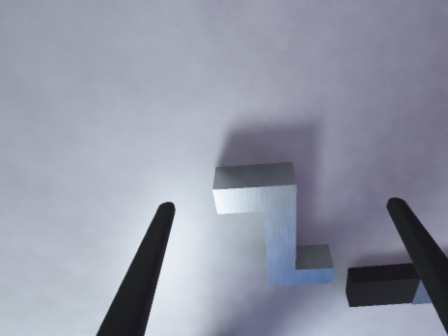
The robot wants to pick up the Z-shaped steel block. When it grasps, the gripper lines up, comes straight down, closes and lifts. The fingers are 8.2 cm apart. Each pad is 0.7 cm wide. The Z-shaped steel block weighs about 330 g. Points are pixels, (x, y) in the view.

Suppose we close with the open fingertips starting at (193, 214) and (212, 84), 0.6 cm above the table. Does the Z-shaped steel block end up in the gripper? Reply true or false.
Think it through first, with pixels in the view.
Way in: clear.
Between the pads: nothing. They close 0.4 cm to the side of it.
Answer: false
